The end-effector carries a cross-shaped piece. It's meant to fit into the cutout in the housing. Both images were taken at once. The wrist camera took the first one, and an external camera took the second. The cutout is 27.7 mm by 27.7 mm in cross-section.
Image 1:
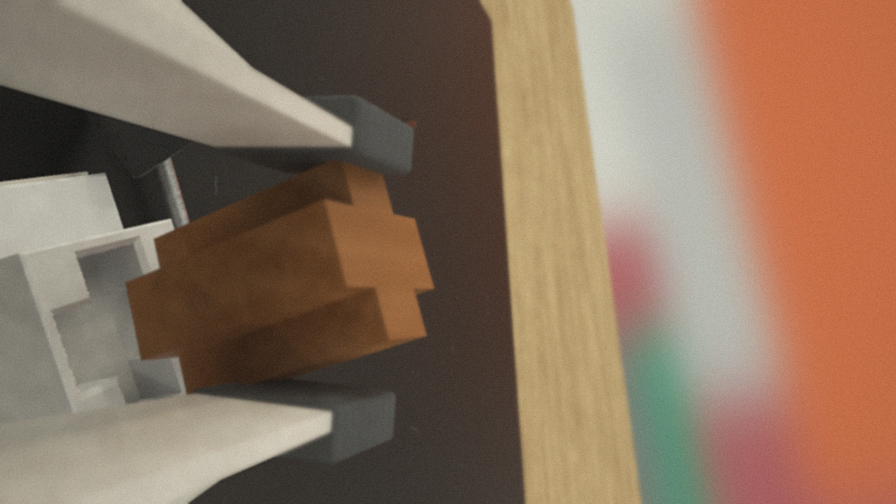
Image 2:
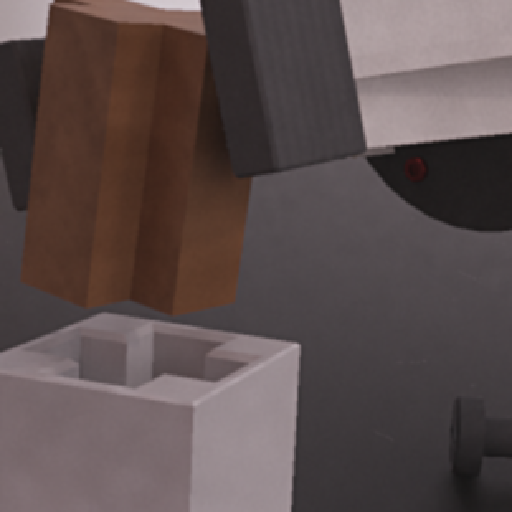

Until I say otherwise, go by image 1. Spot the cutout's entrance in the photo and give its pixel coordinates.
(136, 327)

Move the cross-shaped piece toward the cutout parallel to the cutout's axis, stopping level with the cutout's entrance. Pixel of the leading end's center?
(148, 330)

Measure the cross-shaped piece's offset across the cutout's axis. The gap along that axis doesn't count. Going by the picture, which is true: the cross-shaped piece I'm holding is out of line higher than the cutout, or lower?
lower

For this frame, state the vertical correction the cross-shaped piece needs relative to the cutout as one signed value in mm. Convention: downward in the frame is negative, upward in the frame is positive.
+1 mm

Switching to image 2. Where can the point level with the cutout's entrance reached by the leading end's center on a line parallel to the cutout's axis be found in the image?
(127, 355)

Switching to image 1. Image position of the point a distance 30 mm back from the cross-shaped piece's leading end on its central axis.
(346, 262)

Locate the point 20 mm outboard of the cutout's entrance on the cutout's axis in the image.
(231, 305)

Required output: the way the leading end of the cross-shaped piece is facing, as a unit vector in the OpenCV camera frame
[-0.88, 0.32, 0.36]

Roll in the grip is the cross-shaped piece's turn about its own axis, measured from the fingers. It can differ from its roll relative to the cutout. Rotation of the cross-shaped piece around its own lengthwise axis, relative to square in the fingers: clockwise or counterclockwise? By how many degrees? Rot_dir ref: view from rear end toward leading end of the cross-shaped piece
Counterclockwise, 0.7 degrees

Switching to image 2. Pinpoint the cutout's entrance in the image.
(143, 353)

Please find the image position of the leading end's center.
(130, 280)

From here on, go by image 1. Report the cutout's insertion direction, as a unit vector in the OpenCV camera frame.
[-0.91, 0.21, 0.37]

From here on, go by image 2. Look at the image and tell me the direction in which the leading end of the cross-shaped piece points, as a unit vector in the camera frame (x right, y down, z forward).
[-0.18, 0.96, 0.23]

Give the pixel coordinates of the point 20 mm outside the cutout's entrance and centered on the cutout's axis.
(148, 213)

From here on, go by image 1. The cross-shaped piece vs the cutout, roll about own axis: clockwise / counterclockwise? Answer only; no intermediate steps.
Clockwise

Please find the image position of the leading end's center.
(197, 318)

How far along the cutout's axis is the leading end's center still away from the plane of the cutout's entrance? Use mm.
11 mm

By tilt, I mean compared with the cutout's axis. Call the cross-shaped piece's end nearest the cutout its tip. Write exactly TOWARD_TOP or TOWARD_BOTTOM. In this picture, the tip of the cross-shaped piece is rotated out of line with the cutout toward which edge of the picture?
TOWARD_BOTTOM

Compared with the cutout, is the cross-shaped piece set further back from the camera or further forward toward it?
Further back

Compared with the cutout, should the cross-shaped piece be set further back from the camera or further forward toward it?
Further forward

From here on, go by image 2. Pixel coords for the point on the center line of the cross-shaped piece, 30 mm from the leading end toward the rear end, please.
(156, 66)

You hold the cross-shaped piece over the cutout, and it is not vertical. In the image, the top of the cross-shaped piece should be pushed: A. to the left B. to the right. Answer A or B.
A

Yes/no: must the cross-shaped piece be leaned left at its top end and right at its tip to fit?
yes

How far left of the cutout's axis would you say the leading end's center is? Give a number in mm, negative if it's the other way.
2

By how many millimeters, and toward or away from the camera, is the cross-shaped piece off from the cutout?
1 mm toward the camera.

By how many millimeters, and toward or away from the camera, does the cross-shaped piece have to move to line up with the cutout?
1 mm away from the camera.
